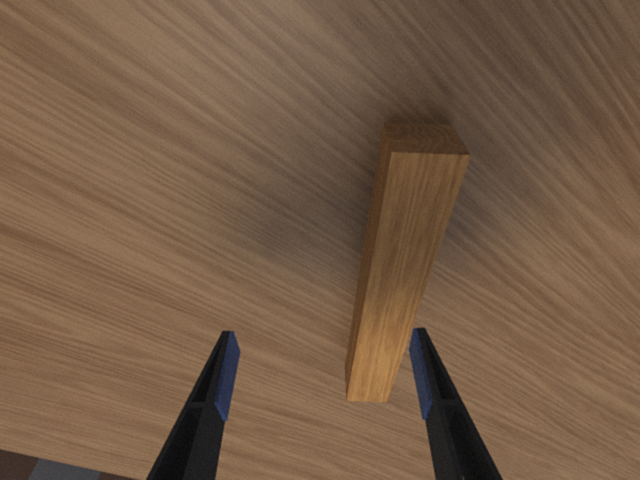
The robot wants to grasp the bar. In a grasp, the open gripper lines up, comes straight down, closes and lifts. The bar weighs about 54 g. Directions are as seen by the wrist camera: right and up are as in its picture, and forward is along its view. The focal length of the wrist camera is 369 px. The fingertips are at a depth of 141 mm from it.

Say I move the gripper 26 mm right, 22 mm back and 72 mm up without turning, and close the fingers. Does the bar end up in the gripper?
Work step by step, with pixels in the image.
Open fingertips: (302, 139) and (508, 132)
Their height above the table: 14 mm
Way in: clear.
The fingers overlap it by 8 mm from their tips.
Width at the pads: 24 mm
Once gripped, the pads press on it head-on.
Weight: about 54 g
Center of mass: (385, 298), 81 mm horizontally from the middle of where it's gripped
The pads can hold that.
Answer: Yes.

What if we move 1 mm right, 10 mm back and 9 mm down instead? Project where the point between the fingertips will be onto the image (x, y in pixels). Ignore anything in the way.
(326, 371)

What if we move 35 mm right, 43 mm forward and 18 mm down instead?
(392, 351)
